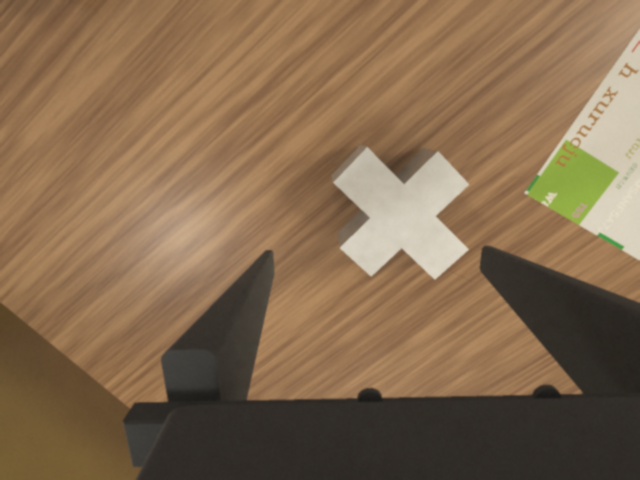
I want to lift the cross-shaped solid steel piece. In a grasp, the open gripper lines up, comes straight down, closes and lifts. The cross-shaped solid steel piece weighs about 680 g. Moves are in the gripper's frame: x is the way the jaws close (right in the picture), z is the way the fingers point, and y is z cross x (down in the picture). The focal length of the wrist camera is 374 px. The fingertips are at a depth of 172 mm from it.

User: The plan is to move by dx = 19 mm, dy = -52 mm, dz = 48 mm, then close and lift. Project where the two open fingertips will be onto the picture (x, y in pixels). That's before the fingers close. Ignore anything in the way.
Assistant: (314, 140) and (489, 137)

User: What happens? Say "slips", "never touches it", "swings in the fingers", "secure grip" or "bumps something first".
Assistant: slips
